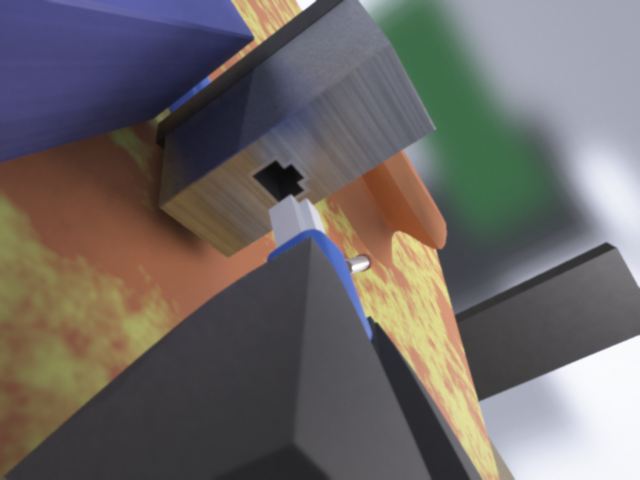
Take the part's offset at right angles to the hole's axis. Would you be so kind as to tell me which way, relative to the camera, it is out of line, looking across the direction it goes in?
Away from the camera
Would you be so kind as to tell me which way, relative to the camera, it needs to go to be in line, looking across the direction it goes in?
Toward the camera
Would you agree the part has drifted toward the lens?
No
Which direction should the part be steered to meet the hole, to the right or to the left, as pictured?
It should be steered to the left.
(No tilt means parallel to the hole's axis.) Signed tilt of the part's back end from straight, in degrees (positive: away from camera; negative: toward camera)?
-3°
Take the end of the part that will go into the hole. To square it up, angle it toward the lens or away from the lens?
Toward the lens
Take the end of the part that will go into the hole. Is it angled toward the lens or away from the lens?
Away from the lens
